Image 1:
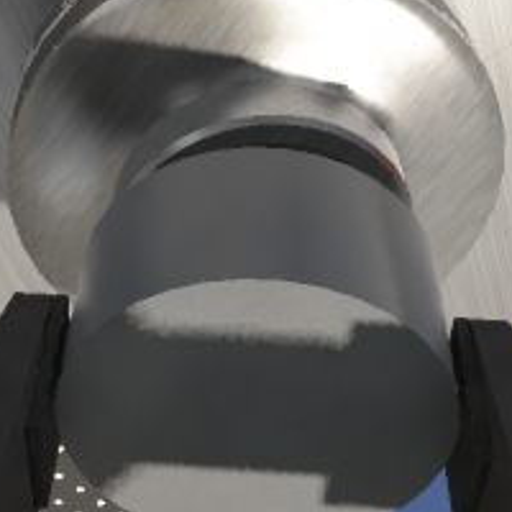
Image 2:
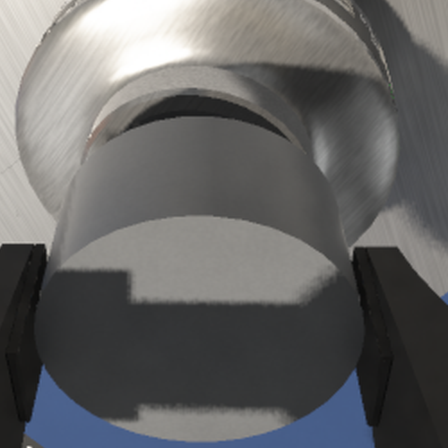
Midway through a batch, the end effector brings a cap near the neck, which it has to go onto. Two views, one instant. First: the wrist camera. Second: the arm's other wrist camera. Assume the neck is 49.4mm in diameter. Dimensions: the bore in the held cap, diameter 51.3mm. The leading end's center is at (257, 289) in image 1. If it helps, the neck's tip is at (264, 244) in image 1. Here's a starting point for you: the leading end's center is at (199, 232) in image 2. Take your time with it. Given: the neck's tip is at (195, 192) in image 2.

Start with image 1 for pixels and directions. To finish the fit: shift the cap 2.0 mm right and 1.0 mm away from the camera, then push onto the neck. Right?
Not yet. Swing the cap's back end 5.9° right, pivoting on its leading end. Then make that move, and push it straight on.
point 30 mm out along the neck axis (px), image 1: (283, 381)
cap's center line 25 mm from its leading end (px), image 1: (255, 414)
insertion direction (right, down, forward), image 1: [-0.04, -0.65, 0.76]
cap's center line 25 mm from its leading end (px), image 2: (198, 331)
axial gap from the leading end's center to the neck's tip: 11.6 mm
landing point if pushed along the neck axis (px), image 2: (205, 195)
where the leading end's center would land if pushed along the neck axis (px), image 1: (251, 241)
